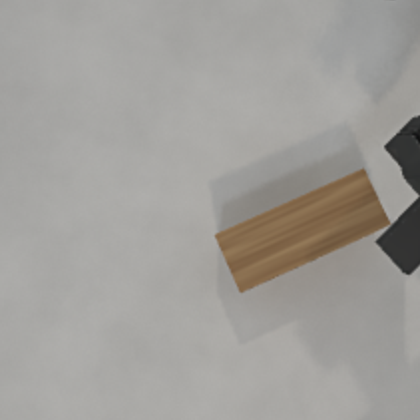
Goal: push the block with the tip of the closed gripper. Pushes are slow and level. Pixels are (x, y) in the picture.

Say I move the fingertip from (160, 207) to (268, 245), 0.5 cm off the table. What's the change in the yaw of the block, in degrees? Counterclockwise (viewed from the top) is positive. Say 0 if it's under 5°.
21
